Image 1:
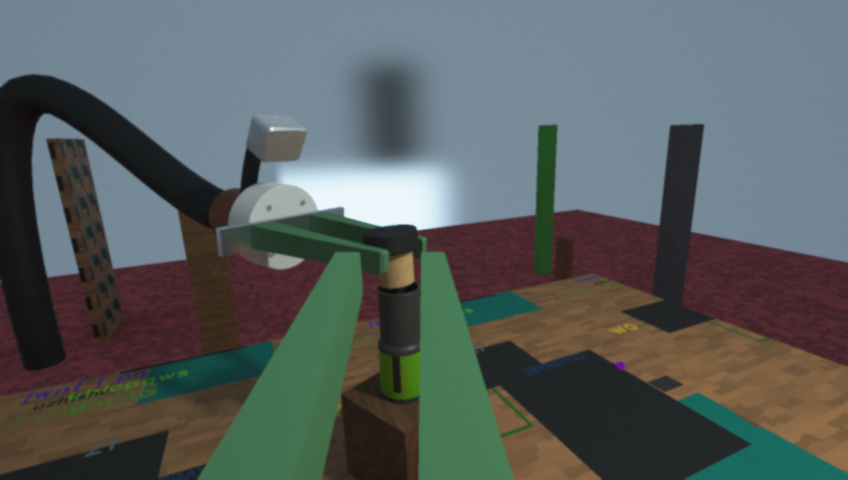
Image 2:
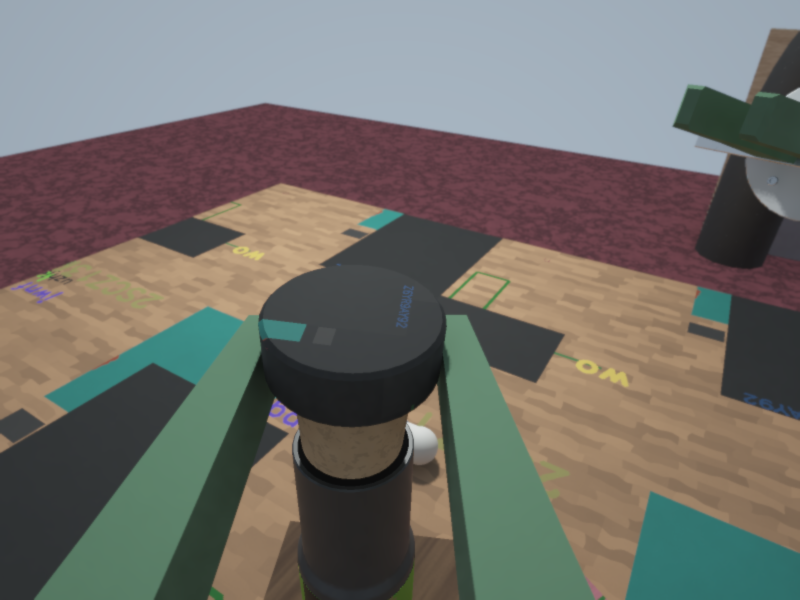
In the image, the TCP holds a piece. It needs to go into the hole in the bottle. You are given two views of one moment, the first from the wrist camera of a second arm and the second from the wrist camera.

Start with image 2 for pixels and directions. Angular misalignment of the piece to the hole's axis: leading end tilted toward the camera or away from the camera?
Away
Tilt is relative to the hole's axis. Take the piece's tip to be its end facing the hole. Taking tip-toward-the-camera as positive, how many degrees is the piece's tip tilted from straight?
-5 degrees
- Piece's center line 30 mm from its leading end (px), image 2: (353, 343)
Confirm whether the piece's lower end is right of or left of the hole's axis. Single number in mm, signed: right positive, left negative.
-0.2
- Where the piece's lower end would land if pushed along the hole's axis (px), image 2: (352, 445)
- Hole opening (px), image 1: (398, 287)
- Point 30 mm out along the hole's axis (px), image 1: (396, 246)
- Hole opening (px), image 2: (353, 440)
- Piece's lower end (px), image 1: (396, 282)
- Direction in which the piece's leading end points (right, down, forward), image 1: [0.12, 0.97, 0.22]
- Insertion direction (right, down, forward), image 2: [-0.02, 0.86, 0.51]
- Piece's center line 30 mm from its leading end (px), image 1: (391, 241)
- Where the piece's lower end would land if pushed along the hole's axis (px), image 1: (397, 286)
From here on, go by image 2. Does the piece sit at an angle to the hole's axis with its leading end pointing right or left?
Left
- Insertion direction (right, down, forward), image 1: [0.03, 0.97, 0.24]
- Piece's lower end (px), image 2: (352, 435)
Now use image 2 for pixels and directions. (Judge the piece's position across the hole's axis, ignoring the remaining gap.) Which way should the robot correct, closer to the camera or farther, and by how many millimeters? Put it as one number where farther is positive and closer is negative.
+1.5 mm
